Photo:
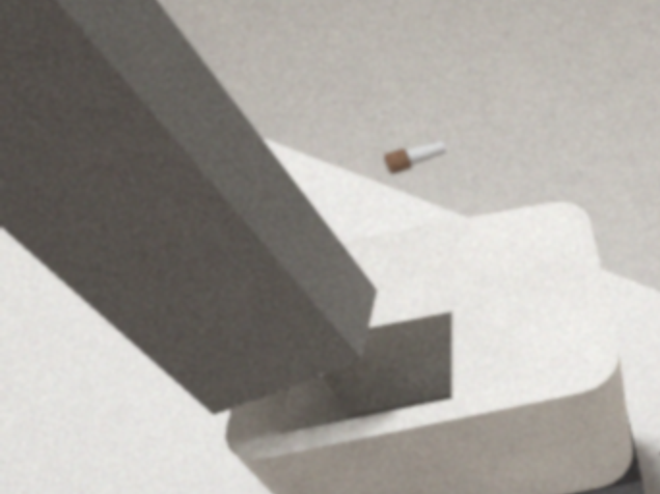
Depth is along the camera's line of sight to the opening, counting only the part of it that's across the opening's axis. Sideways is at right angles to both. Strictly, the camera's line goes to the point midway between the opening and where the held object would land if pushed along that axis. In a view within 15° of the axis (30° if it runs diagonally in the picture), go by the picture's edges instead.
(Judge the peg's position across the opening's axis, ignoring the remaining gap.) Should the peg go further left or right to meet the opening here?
right
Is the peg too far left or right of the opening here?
left
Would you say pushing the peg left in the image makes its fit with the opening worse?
Yes
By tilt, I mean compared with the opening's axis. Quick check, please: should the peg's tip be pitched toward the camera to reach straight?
No
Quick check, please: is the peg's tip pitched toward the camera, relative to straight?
Yes
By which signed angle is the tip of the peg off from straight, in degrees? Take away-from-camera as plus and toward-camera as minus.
-14°
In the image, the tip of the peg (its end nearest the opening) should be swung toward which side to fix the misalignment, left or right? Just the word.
left
